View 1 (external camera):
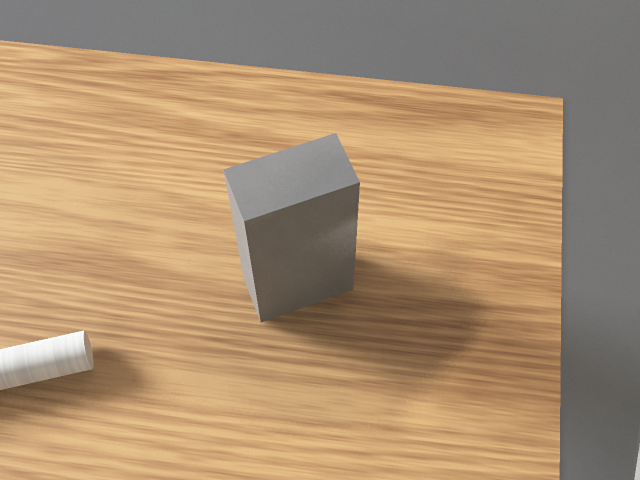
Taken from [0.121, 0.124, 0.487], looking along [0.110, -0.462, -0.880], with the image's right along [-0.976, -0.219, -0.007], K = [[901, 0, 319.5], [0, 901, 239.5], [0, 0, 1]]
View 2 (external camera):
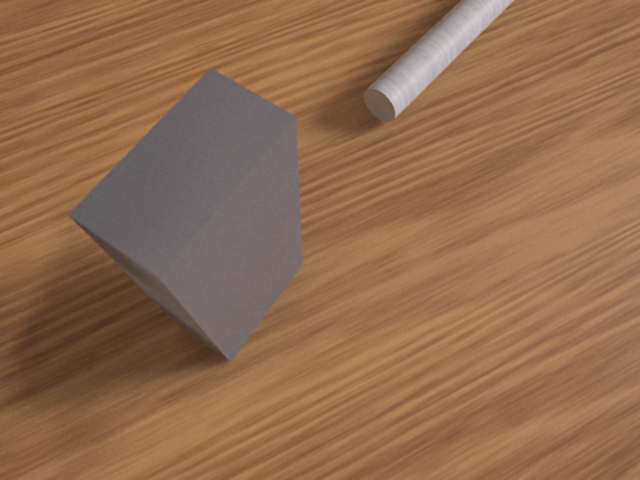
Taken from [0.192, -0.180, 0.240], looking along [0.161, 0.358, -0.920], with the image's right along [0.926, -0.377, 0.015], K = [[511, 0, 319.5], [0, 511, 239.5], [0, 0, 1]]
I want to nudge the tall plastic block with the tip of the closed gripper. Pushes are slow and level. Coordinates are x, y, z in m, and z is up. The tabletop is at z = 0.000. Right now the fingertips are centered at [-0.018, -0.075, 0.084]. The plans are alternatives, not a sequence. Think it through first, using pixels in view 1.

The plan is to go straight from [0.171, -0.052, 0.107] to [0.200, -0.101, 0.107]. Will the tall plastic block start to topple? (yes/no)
Center of mass: [295, 235]
Path: [305, 282] to [269, 184]
The push is 0.107 m up, and the edge of the base is 0.017 m past the center of mass.
Tipping takes table friction over about 0.2, and most tables have more.
Answer: yes

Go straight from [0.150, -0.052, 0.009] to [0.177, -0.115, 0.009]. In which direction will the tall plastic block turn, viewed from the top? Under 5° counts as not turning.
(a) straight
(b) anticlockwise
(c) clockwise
Center of mass: [295, 235]
Path: [345, 364] to [323, 258]
Looking along the push, its line passes 0.017 m right of the center of mass.
Pushing on the right turns it counterclockwise.
Answer: b
